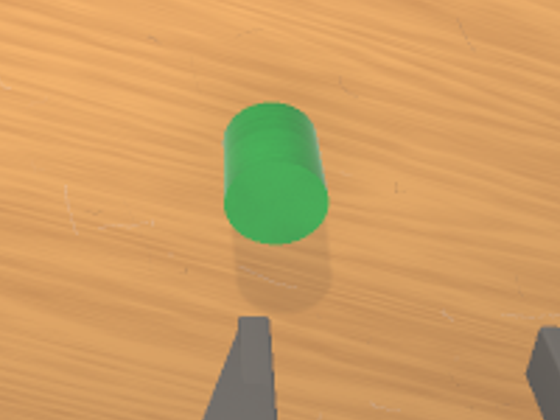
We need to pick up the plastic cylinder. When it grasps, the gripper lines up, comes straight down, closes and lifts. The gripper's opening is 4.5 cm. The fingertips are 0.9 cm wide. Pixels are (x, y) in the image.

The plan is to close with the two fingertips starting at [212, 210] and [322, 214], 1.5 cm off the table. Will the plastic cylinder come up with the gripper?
No
